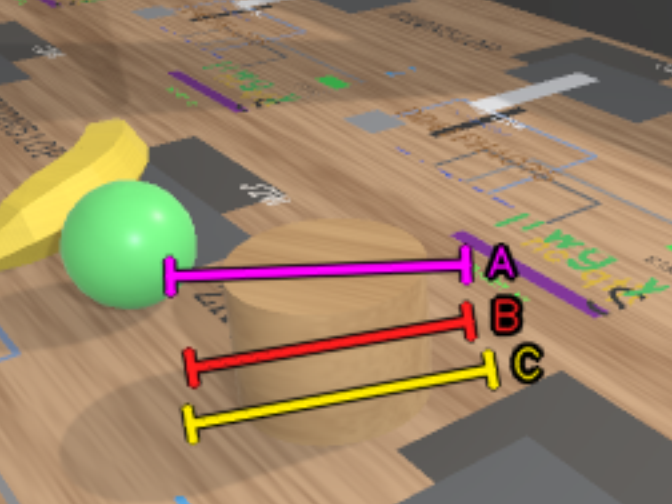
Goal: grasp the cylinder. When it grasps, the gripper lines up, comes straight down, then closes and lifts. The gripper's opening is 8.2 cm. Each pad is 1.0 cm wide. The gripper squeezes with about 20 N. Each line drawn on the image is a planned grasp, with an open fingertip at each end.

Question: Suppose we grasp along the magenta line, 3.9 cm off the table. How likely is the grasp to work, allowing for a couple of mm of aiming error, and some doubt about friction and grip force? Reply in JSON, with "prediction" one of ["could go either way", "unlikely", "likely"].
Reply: {"prediction": "likely"}
